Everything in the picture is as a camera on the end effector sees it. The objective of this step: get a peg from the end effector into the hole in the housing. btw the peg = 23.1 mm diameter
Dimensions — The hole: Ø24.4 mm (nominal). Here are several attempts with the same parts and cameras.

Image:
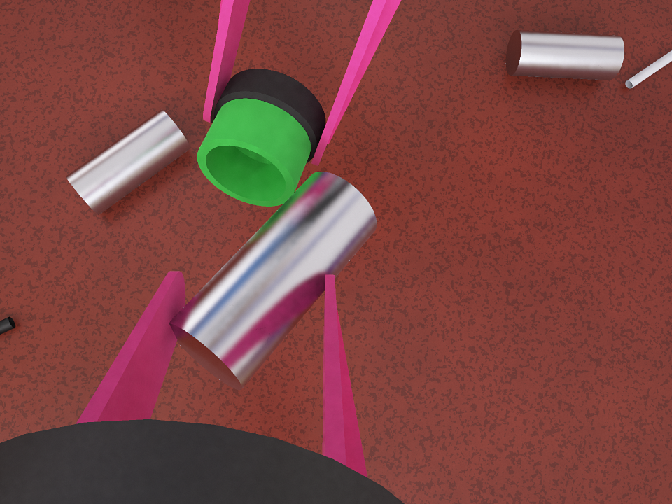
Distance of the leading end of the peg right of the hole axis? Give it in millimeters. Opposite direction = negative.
28

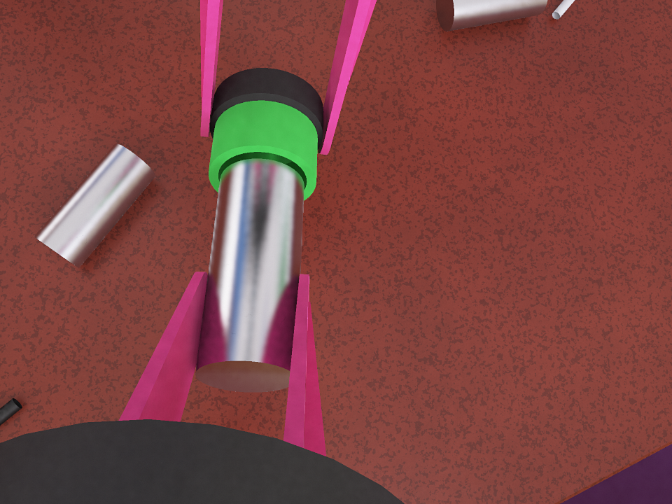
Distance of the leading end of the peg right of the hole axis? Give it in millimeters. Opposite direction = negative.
0

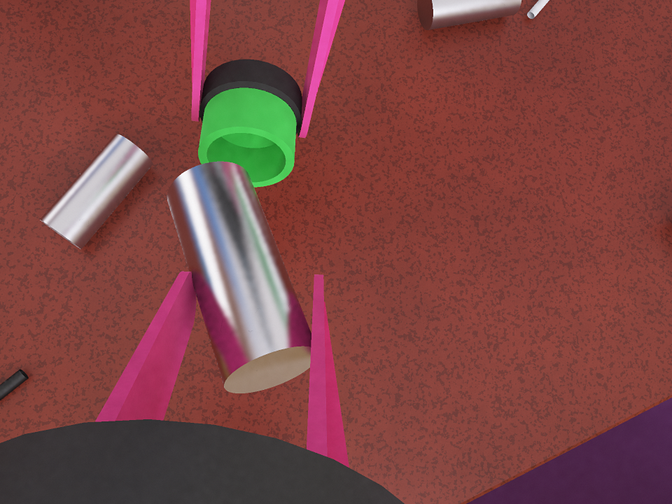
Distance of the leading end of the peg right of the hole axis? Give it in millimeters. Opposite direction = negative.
-9

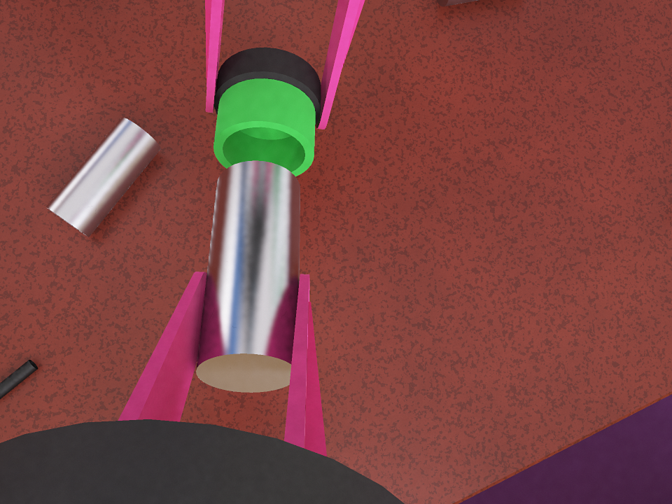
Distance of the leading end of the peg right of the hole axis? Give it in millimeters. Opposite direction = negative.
-1

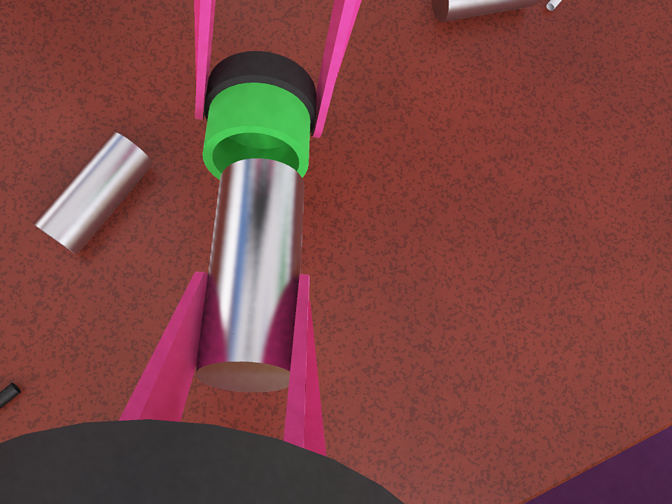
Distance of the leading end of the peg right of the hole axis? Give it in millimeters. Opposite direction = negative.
2

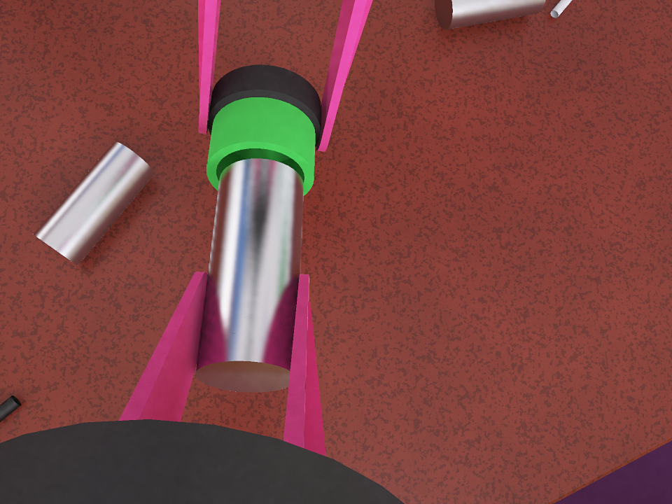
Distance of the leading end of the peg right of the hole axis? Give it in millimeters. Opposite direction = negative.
1
